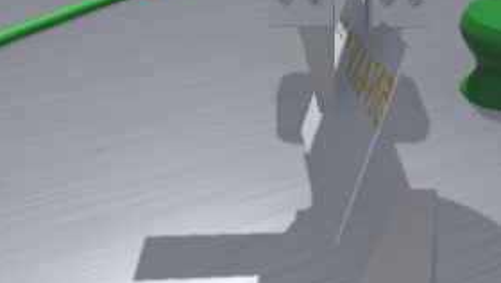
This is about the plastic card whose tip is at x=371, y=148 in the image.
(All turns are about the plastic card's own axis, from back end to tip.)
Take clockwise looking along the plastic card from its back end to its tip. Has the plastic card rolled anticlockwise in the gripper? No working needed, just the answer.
yes
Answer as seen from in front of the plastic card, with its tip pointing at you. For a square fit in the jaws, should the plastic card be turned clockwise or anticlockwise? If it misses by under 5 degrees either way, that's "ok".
anticlockwise
